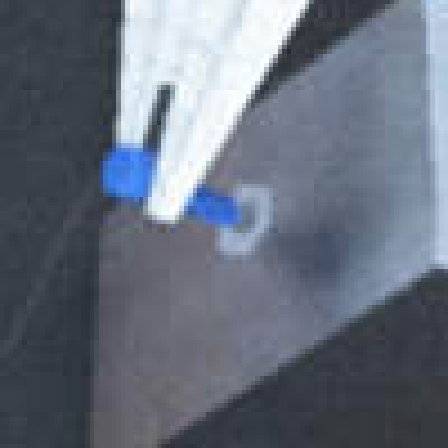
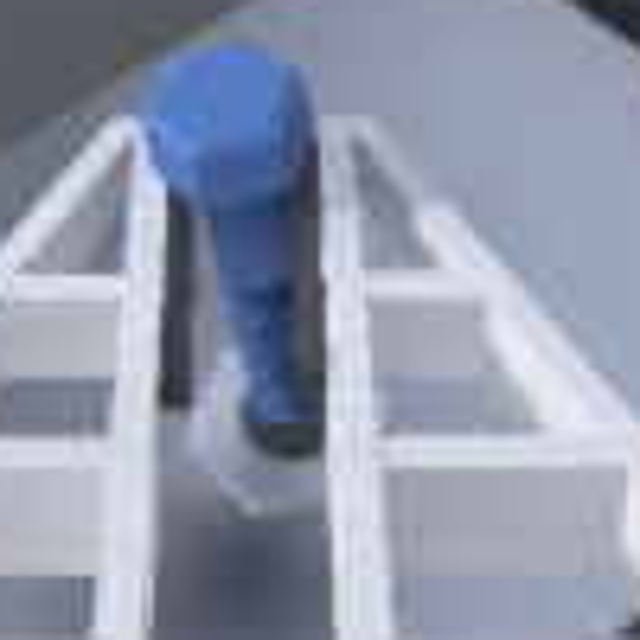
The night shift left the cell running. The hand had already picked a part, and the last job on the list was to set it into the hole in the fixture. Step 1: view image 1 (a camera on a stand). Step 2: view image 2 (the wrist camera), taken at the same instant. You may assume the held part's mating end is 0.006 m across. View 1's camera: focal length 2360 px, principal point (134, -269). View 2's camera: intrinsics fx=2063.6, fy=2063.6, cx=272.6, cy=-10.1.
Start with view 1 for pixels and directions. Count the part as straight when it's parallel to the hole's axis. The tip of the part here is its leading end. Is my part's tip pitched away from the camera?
Yes.

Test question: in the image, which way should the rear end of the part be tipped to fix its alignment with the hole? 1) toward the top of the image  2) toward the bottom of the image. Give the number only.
1
